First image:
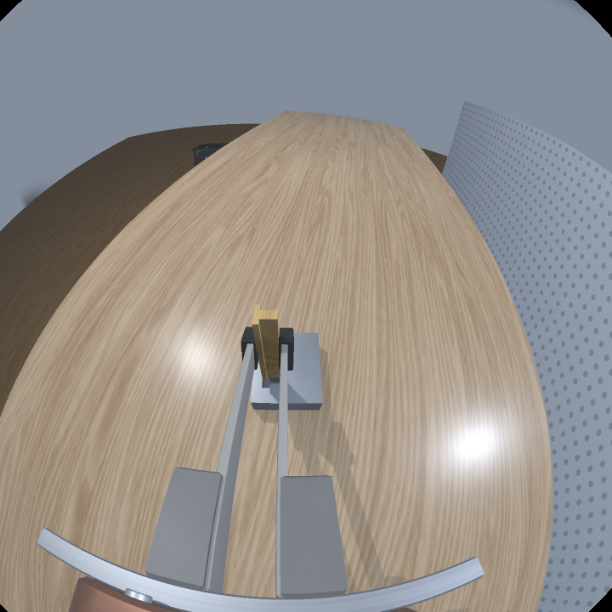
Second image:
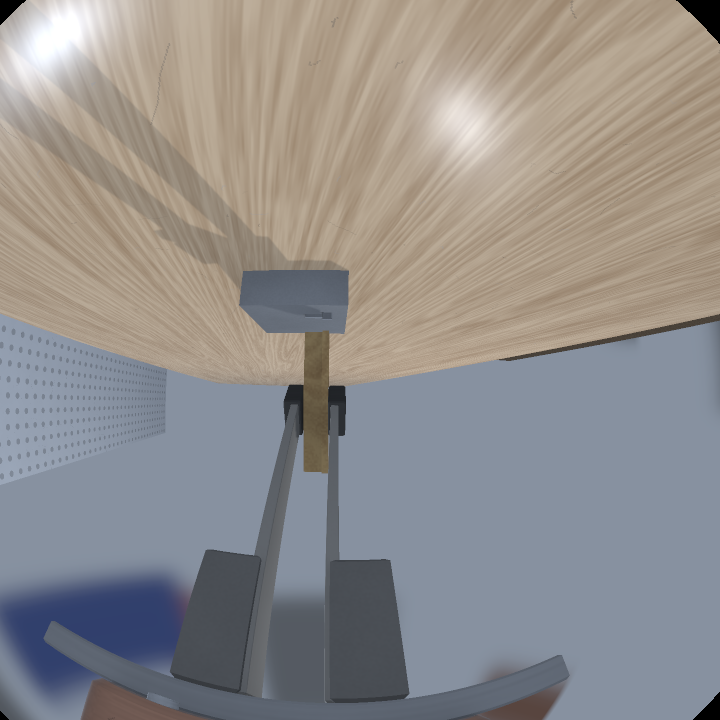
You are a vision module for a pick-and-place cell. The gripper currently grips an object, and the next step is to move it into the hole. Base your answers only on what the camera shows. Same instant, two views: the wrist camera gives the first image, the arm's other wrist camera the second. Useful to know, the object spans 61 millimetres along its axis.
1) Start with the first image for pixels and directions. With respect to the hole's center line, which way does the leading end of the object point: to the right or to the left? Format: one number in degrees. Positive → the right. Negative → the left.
0.4
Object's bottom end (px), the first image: x=271, y=373
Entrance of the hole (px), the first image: x=272, y=379
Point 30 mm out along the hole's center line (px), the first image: x=269, y=357
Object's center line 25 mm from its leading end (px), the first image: x=269, y=354
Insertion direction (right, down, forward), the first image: [-0.05, 0.61, 0.79]
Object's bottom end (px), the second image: x=317, y=333
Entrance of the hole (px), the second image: x=318, y=316
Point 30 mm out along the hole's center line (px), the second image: x=316, y=382
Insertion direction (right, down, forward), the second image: [0.01, -0.99, 0.10]
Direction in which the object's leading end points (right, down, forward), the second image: [0.01, -0.99, 0.10]
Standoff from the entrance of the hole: 7.9 mm
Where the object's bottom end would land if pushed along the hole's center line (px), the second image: x=317, y=316
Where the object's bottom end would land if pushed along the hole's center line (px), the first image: x=272, y=378

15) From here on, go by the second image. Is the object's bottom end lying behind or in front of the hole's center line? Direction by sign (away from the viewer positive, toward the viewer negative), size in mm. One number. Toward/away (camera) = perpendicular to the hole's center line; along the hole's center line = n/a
0.1
